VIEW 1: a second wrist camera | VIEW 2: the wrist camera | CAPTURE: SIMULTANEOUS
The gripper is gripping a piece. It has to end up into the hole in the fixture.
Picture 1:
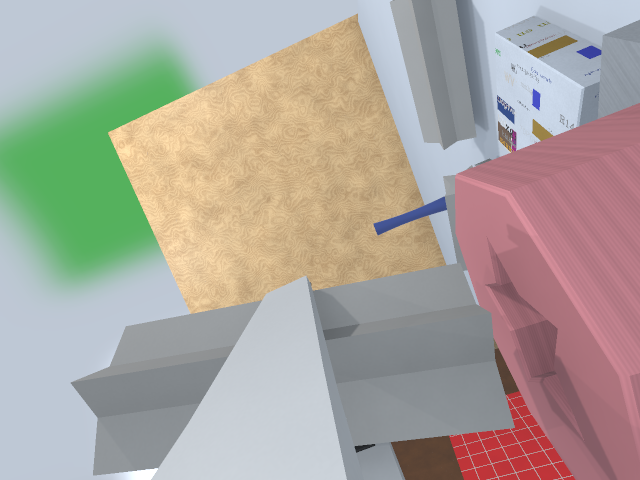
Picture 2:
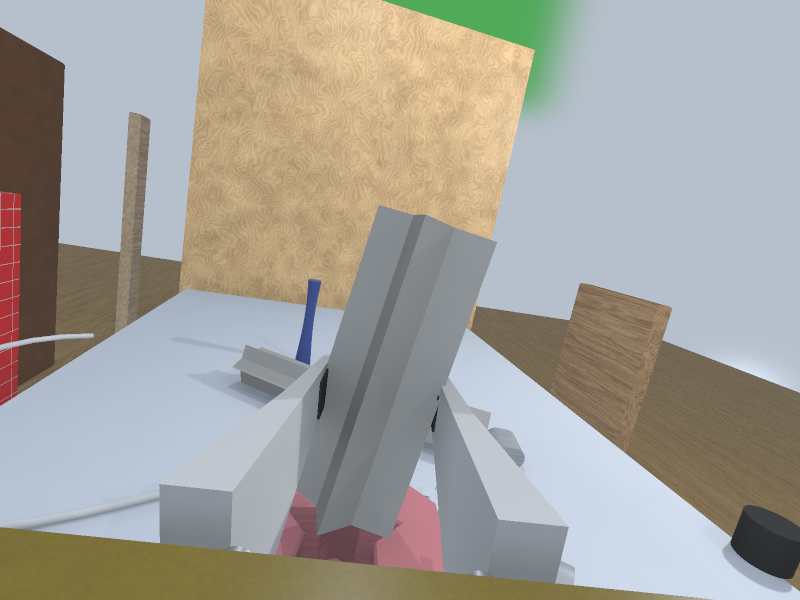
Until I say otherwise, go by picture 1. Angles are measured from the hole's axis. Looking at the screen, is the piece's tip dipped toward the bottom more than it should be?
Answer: Yes
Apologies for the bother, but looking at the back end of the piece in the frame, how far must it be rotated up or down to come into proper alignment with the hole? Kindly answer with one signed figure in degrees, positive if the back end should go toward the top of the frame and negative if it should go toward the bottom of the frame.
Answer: -8°
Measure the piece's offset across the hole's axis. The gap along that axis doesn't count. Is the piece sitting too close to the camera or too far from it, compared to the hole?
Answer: Too far
